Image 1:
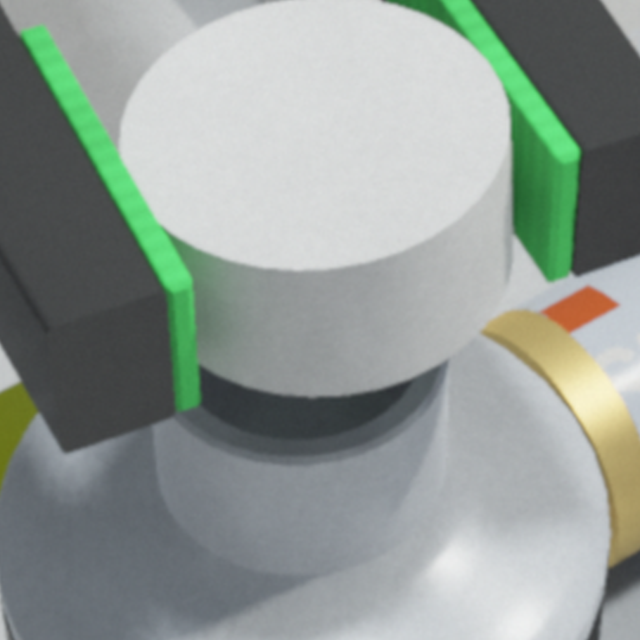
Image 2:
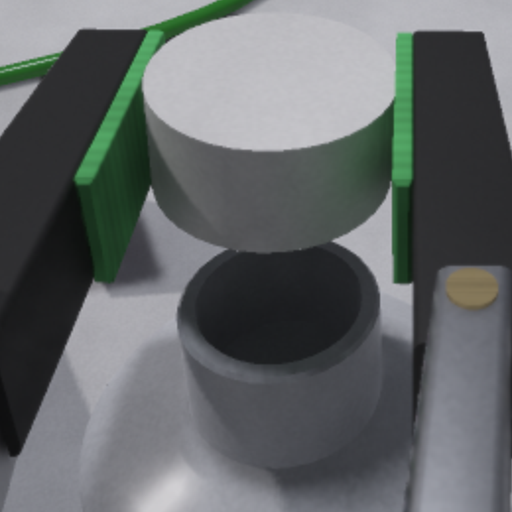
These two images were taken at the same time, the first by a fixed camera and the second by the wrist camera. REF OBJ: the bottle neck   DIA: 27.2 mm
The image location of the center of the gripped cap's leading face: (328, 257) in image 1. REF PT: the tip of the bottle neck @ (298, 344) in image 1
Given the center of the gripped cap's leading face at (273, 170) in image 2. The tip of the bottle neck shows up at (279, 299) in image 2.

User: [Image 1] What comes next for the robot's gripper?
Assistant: Tilt the gripped cap's back end 3.4° to the right, pivoting on its leading end. Shift the gripped cap 3 mm to the left and 5 mm further from the camera. Then push it straight on.
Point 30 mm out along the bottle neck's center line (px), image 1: (291, 99)
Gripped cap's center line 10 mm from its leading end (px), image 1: (319, 173)
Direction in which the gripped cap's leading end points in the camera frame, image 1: [0.03, 0.66, 0.75]
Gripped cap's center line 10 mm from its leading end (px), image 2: (273, 108)
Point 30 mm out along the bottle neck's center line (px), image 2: (264, 112)
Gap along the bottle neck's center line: 17 mm
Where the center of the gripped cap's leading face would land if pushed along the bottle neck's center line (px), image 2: (281, 267)
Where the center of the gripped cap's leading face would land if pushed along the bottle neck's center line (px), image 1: (330, 388)

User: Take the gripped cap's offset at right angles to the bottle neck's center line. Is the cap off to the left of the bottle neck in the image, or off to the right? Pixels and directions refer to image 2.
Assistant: It's off to the right.
